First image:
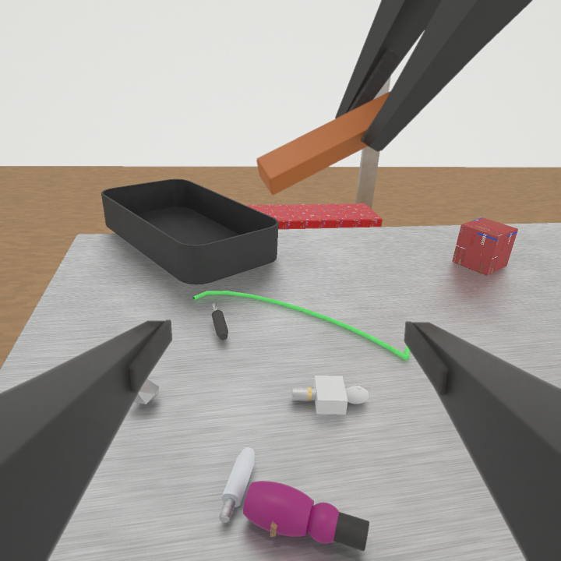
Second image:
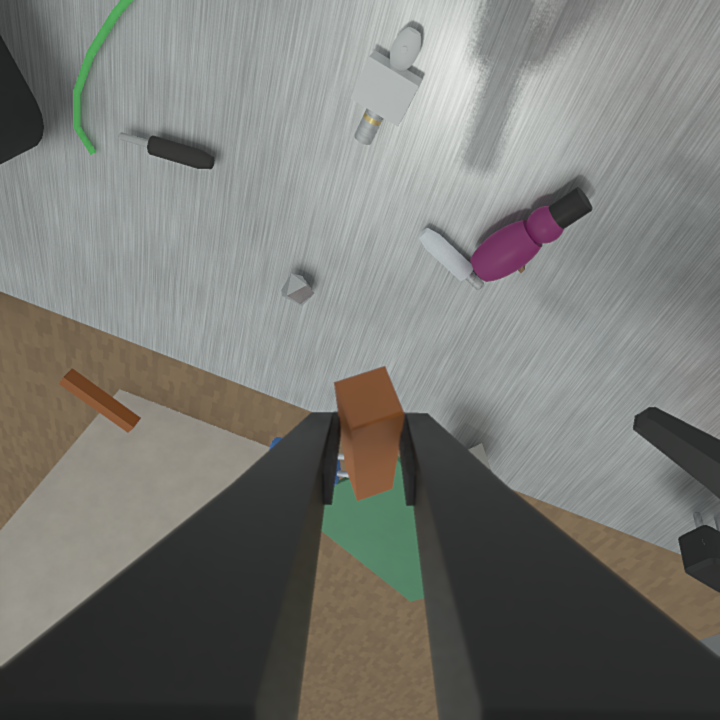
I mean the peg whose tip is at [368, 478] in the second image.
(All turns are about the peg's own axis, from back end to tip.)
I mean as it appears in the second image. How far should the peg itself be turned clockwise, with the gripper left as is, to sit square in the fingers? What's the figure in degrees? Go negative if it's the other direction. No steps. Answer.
+19.8

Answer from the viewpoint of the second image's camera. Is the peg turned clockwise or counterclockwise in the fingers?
Counterclockwise

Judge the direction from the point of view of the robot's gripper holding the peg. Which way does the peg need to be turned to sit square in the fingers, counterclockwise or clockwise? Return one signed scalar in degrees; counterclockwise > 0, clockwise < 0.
-19.8
